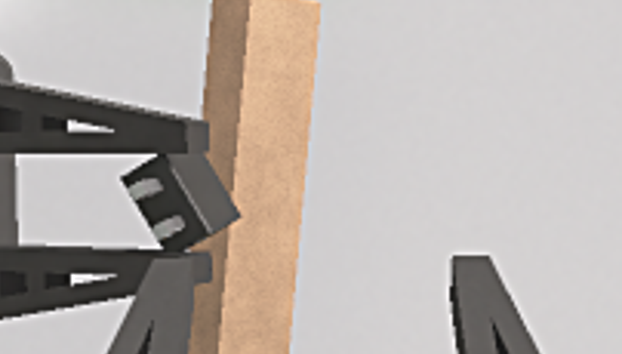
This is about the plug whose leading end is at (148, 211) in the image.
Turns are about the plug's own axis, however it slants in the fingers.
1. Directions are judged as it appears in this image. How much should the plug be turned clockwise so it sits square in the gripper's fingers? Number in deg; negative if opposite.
30.3
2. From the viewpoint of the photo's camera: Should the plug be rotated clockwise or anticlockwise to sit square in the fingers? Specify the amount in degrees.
clockwise, 30.3°
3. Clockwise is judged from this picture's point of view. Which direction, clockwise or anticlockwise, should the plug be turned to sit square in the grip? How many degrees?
clockwise, 30.3°
